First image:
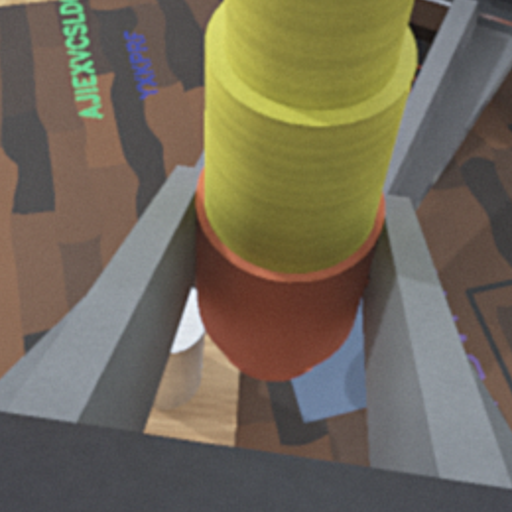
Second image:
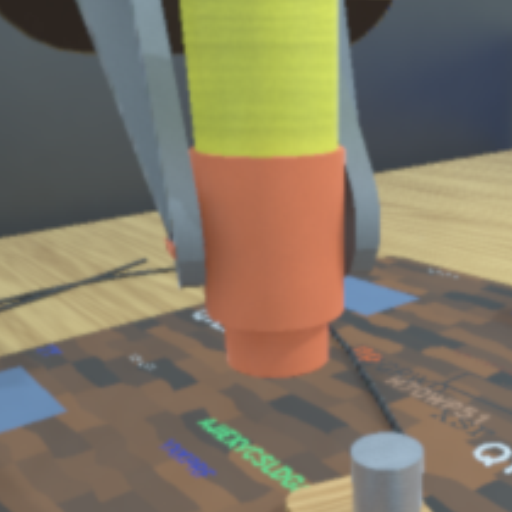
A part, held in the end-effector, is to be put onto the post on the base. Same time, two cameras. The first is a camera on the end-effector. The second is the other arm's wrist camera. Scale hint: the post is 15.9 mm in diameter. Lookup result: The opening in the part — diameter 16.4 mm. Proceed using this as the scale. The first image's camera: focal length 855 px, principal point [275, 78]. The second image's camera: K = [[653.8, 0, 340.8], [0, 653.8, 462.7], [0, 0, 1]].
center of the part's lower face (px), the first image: [273, 325]
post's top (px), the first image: [167, 315]
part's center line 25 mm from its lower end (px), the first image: [283, 250]
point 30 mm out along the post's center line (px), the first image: [169, 236]
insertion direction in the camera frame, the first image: [-0.10, 0.67, 0.73]
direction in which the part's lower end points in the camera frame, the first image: [-0.06, 0.68, 0.73]
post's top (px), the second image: [386, 450]
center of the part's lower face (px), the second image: [278, 358]
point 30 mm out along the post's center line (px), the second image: [386, 318]
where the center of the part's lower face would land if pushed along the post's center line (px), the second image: [286, 446]
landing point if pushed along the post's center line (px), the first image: [262, 375]

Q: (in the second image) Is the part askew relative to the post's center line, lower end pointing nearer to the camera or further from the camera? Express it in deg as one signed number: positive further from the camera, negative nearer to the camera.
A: -1

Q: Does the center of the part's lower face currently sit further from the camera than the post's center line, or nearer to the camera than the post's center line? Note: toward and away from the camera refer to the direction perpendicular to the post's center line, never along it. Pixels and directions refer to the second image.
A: further

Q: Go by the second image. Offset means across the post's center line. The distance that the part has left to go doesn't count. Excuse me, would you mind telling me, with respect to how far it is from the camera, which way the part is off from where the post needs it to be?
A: Too far from the camera
